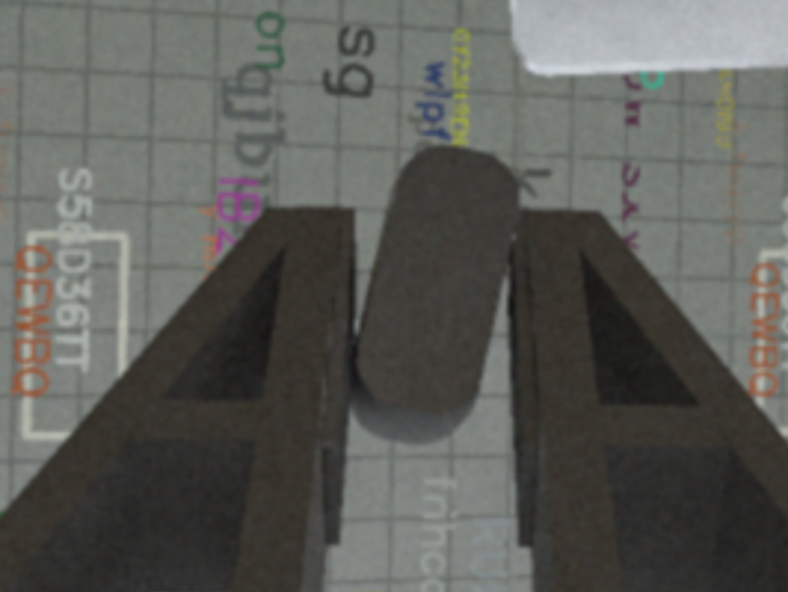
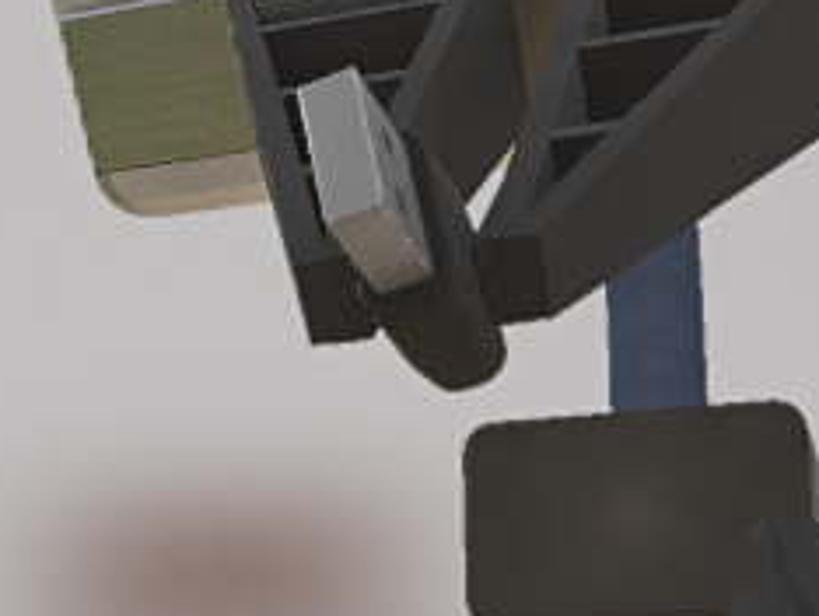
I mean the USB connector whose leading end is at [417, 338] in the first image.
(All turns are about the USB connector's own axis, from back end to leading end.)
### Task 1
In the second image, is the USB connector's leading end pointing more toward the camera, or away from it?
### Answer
toward

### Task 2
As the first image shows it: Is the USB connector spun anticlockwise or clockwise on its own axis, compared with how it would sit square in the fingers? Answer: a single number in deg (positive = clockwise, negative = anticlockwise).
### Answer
12

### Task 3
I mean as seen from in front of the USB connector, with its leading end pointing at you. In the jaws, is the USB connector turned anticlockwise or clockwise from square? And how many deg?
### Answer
12° anticlockwise
